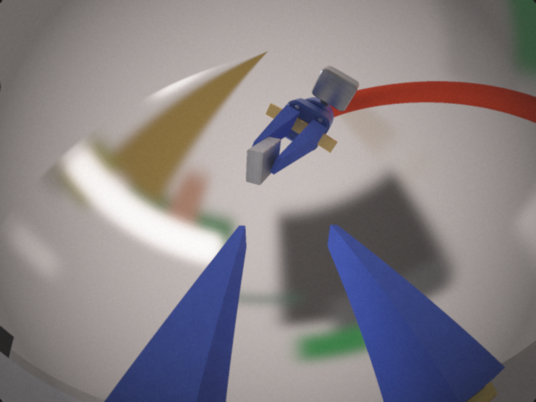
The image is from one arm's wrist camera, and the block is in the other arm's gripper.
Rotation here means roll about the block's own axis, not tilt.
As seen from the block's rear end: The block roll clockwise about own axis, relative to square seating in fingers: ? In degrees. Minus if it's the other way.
+20
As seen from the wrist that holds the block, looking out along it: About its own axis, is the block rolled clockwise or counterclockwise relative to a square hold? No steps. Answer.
clockwise
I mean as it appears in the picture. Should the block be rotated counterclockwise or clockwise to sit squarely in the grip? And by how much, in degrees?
clockwise, 20°
